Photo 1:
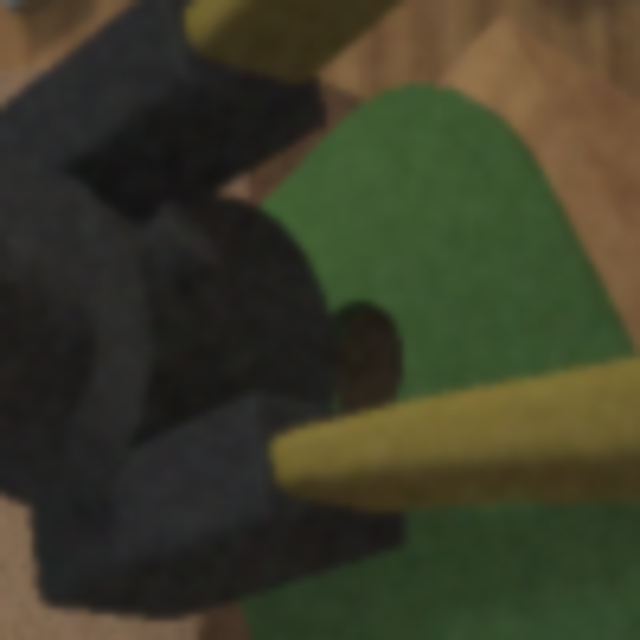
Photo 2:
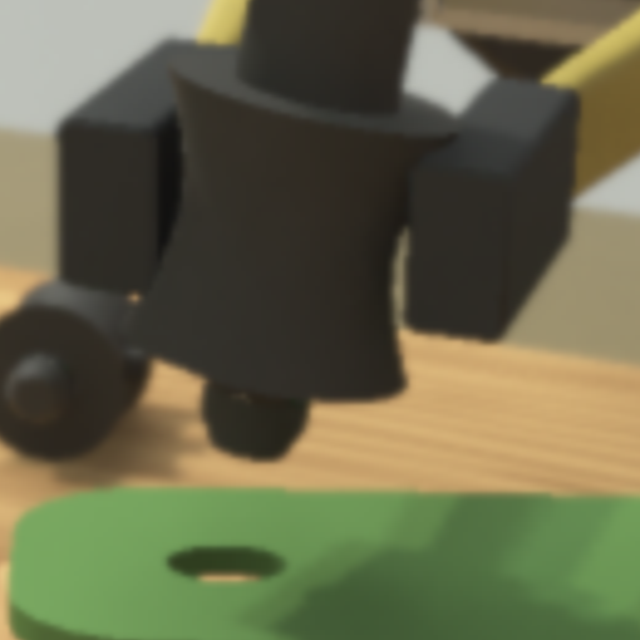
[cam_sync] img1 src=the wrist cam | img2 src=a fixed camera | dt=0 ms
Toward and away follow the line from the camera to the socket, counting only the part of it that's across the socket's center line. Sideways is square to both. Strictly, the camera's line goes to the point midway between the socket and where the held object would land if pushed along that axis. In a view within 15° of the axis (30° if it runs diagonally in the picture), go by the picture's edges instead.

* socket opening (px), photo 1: (357, 363)
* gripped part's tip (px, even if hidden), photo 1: (277, 358)
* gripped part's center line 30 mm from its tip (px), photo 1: (31, 335)
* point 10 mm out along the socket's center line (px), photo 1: (283, 335)
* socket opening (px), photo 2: (227, 563)
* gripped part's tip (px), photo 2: (246, 449)
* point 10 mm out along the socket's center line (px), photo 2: (228, 449)
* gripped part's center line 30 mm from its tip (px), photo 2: (316, 95)
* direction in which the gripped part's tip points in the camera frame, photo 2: [-0.22, 0.89, 0.40]
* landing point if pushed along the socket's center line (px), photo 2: (244, 567)
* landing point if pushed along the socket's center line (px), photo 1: (354, 386)
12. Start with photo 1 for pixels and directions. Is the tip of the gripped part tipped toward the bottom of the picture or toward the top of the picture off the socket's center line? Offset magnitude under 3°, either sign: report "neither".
up
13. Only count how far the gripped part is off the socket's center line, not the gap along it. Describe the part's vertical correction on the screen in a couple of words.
Move it up
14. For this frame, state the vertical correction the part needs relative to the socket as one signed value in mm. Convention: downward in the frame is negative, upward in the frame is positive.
+1.9 mm
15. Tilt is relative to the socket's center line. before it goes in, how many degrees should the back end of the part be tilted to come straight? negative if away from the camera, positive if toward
-5.9°
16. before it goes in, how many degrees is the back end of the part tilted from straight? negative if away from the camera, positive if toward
+5.9°
